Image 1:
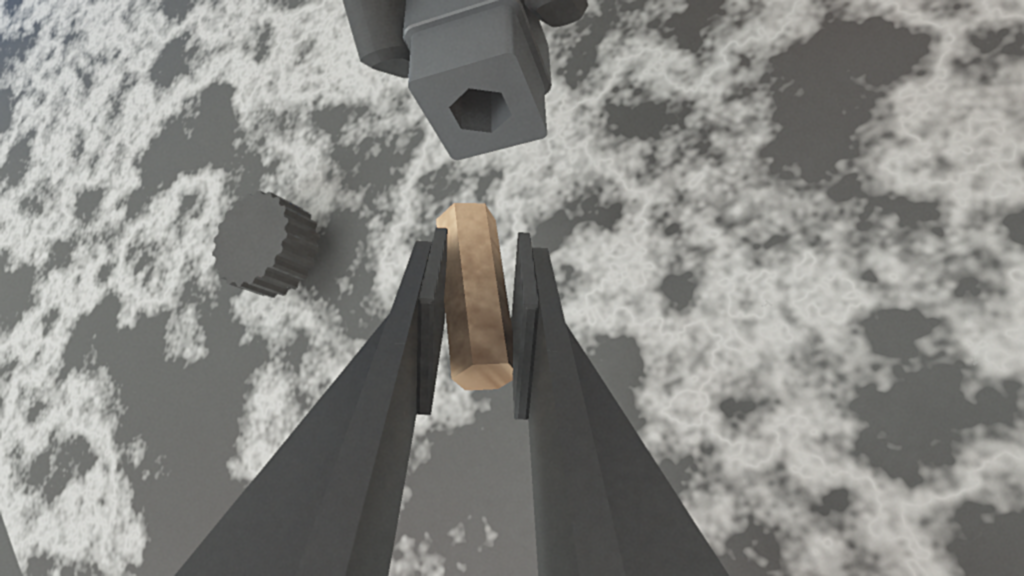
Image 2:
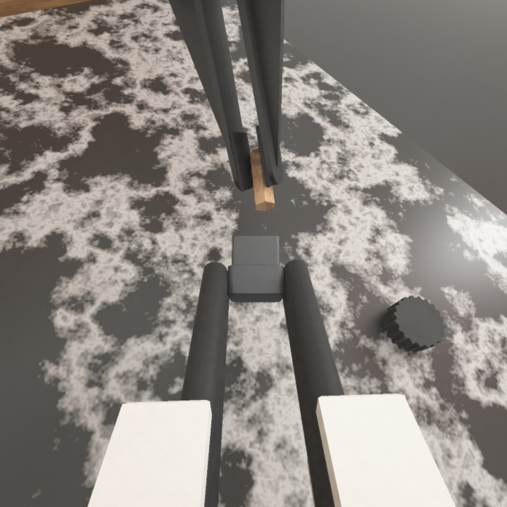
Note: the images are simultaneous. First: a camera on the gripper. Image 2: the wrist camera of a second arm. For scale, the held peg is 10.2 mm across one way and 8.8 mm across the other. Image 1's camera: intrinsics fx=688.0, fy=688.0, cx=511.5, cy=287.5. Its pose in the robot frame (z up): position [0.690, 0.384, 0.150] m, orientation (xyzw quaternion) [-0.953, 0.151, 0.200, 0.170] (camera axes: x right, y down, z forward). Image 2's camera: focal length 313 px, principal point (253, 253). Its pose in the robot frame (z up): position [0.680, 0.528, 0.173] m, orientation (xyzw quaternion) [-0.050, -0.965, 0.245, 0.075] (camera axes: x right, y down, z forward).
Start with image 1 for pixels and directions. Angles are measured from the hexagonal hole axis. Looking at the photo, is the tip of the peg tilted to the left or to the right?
To the left.
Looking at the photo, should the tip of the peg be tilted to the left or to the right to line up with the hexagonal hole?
To the right.
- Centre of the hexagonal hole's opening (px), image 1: (480, 111)
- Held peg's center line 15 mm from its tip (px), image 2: (261, 178)
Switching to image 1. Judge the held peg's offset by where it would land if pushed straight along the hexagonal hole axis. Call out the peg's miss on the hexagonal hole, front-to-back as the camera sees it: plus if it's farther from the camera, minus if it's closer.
+5.6 mm
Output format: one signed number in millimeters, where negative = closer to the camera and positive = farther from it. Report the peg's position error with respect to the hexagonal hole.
5.6
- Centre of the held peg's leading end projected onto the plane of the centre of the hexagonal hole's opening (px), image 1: (467, 133)
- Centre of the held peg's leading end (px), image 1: (466, 219)
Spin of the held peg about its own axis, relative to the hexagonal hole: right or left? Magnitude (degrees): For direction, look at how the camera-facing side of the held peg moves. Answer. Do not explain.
0.8° left
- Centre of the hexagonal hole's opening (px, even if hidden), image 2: (255, 243)
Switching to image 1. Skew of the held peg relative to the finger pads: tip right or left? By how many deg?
8.9° left
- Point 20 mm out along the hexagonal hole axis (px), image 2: (255, 202)
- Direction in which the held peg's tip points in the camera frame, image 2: [0.10, 0.94, -0.32]
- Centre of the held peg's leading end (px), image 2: (265, 206)
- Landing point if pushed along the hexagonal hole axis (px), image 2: (265, 246)
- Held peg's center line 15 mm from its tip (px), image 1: (475, 295)
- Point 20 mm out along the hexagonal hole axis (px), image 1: (480, 199)
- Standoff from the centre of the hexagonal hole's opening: 19.8 mm
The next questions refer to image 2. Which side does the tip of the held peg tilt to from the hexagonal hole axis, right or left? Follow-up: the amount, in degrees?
5.9° right
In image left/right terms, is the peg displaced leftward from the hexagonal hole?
No
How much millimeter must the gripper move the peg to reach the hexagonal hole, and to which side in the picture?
4.2 mm to the left
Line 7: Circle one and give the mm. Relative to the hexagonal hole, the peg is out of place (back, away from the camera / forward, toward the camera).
Back, away from the camera, 4.3 mm
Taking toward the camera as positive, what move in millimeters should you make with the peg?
4.3 mm
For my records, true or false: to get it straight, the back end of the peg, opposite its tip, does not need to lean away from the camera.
True
